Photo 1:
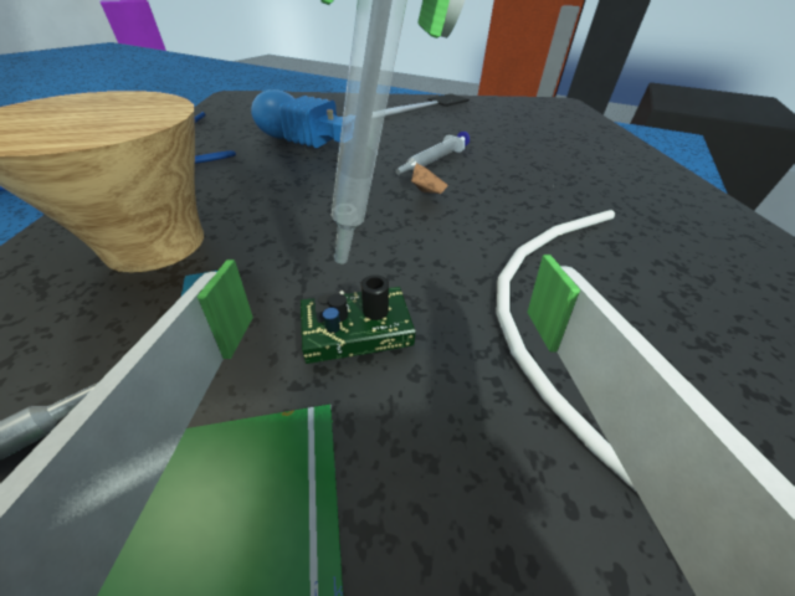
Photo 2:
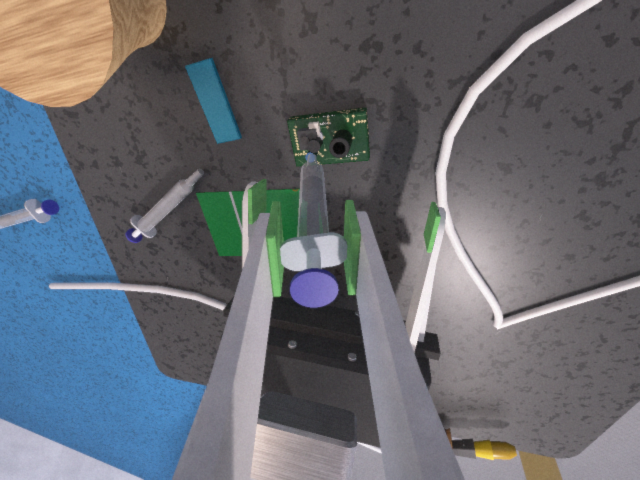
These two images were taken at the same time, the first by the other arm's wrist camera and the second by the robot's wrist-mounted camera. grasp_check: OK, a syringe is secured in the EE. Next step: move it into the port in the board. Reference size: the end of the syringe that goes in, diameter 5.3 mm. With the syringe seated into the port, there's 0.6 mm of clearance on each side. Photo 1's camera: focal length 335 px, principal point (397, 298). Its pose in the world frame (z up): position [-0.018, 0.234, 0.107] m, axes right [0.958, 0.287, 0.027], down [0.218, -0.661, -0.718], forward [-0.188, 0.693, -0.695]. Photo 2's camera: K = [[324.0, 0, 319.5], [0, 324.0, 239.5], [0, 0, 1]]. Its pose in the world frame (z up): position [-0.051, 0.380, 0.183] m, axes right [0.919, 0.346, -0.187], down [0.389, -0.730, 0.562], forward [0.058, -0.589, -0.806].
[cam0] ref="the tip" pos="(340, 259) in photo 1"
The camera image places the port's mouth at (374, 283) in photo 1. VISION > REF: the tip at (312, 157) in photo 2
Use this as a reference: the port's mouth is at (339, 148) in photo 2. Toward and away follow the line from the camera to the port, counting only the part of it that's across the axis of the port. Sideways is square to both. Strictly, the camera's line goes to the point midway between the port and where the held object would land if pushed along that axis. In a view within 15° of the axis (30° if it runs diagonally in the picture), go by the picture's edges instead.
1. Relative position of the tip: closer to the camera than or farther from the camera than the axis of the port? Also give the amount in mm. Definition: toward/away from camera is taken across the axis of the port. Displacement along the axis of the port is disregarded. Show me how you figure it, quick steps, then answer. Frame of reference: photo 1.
Photo 1: tip at (340, 259), port at (374, 283)
Photo 2: tip at (312, 157), port at (339, 148)
Let g be the gap along the axis, d the offset away from photo 1's camera, and s the offset to the right in photo 1
s ≈ -11.4 mm
In photo 1 it looks 8.3 mm out along the axis: 0.75 g + 0.66 d + 0.04 s = 8.3
In photo 2 it looks 9.0 mm out along the axis: 0.35 g - 0.86 d - 0.38 s = 9.0
Solving: g = 12.1 mm, d = -0.5 mm
So: 0.5 mm closer
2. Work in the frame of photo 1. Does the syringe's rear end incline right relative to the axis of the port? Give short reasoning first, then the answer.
Tip at (340, 259)
50 mm back along its center line: (366, 96)
If it were straight, that would be at (321, 90)
The difference has a component of 45.0 px right
At about 4.24 px/mm, that's 45.0 / 4.24 = 10.6 mm
Its rear end leans asin(10.6 / 50) = 12° that way, so its tip points left
So: Yes
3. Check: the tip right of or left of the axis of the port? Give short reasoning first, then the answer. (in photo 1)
Tip at (340, 259), port at (374, 283)
Gap along the axis ≈ 12.2 mm
Pushed straight in, it lands at (343, 286)
Its miss has a component of 31.2 px left
Scale that way ≈ 2.74 px/mm
Offset = 31.2 / 2.74 = 11.4 mm
So: Left
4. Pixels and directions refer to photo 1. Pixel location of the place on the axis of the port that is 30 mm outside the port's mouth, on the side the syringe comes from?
(372, 210)
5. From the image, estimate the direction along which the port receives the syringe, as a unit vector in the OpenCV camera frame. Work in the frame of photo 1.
[-0.03, 0.72, 0.70]
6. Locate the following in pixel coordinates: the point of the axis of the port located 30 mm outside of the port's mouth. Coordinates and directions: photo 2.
(329, 171)
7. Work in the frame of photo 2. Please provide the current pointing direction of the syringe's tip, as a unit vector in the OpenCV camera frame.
[-0.03, -0.57, 0.82]
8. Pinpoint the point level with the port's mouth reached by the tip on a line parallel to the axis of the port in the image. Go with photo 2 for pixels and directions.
(316, 149)
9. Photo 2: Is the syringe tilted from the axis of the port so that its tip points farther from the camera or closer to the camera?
Farther
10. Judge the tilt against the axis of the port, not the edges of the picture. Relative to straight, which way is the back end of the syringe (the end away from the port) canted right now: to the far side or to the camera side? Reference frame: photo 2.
Camera side
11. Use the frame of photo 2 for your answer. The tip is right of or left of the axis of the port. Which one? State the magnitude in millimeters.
9.7 mm left
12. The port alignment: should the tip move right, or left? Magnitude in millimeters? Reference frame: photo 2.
9.7 mm right
